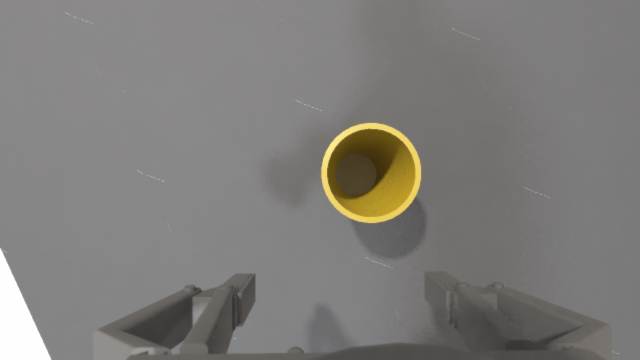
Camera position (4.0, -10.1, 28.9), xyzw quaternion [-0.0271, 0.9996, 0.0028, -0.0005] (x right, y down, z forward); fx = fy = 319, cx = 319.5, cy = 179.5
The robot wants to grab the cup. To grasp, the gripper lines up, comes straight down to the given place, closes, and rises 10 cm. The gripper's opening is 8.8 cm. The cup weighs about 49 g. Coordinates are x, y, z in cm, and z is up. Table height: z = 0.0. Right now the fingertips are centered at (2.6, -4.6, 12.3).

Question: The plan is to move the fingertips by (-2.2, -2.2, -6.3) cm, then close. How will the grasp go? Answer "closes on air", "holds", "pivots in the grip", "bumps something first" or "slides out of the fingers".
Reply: slides out of the fingers

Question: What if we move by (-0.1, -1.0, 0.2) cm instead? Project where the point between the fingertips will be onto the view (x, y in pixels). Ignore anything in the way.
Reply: (342, 267)

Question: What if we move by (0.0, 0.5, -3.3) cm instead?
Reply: (336, 275)

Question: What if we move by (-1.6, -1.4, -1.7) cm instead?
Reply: (367, 253)

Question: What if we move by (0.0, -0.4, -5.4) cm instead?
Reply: (335, 254)

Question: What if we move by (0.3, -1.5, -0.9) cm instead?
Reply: (334, 253)

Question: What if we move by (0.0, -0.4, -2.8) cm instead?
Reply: (337, 263)

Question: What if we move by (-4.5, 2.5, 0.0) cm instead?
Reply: (422, 337)

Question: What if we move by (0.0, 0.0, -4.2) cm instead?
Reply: (335, 264)
